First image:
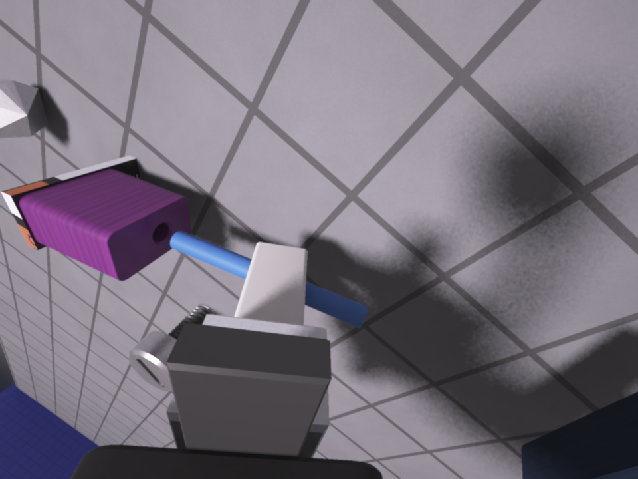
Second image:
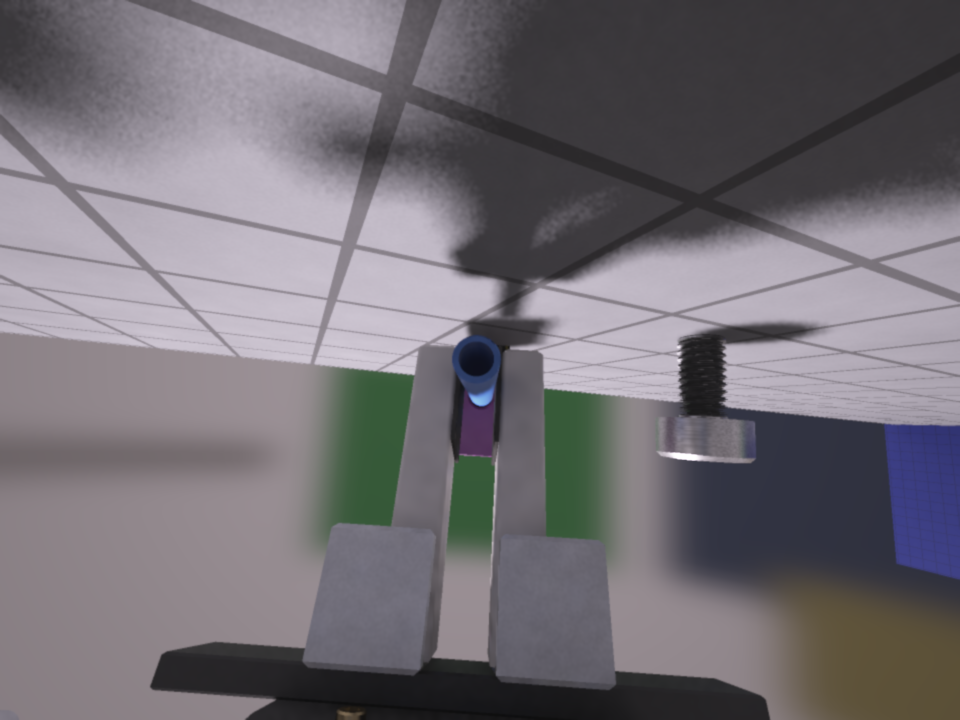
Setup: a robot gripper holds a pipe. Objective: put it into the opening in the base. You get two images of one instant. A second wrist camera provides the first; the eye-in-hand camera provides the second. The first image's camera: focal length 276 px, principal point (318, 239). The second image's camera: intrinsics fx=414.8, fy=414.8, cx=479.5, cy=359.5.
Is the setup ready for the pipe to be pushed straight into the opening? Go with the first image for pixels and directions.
Yes. It's lined up and straight, so guide it straight in.
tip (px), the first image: (177, 239)
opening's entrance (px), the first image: (162, 233)
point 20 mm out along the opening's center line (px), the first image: (197, 248)
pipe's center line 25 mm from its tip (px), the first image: (222, 258)
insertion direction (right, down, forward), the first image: [-0.92, -0.35, 0.17]
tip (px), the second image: (481, 394)
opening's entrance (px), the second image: (481, 395)
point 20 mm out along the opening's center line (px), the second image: (480, 392)
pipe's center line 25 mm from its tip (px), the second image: (480, 389)
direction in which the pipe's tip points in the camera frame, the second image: [0.01, 0.15, 0.99]
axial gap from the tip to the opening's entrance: 9 mm
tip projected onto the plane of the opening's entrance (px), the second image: (481, 395)
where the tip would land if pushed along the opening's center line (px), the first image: (162, 233)
